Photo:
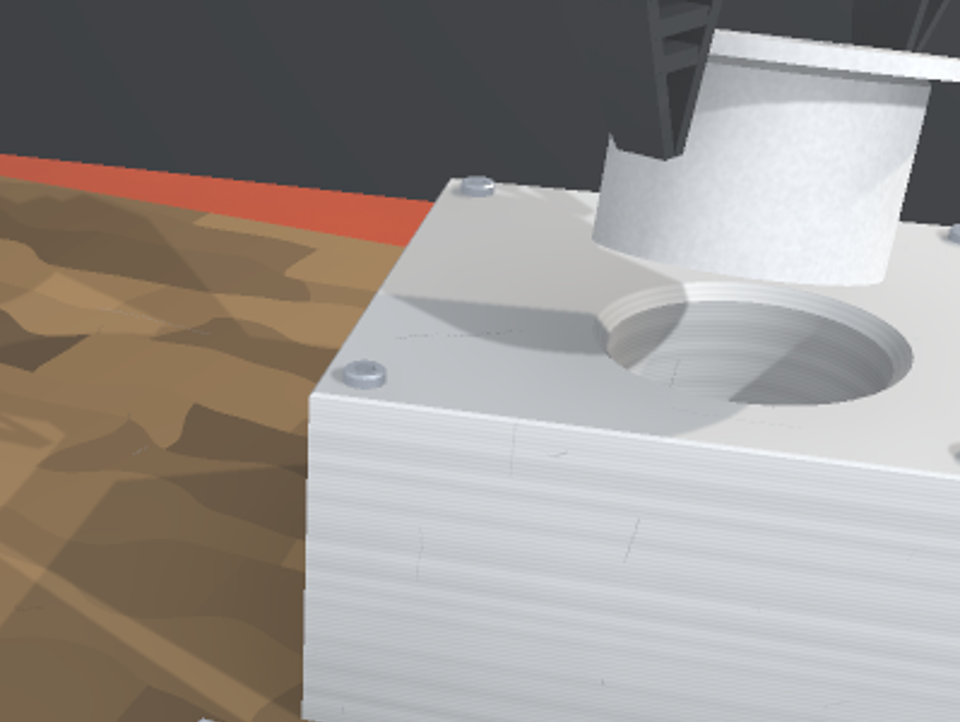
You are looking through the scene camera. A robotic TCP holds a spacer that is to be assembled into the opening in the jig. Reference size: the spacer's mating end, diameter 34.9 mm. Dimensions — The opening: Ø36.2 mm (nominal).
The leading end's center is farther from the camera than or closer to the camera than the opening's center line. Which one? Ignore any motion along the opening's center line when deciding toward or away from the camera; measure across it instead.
closer
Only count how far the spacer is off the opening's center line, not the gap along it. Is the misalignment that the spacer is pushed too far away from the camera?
No
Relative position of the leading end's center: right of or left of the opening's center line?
left
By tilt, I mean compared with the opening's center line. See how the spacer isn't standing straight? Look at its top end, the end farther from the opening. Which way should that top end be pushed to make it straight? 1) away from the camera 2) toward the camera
2
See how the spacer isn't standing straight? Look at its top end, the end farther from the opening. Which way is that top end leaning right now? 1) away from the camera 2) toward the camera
1
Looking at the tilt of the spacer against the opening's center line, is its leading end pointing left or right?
left
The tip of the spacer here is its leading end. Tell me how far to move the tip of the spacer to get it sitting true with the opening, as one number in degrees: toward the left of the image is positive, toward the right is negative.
-2.4°
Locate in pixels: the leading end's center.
[735, 256]
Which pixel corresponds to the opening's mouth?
[750, 339]
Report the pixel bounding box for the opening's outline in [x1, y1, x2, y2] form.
[608, 287, 895, 398]
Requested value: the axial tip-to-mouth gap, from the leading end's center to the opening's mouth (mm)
13
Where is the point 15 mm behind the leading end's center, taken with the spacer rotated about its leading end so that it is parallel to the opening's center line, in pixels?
[756, 131]
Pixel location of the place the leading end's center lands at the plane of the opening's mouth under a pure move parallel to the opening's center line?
[718, 359]
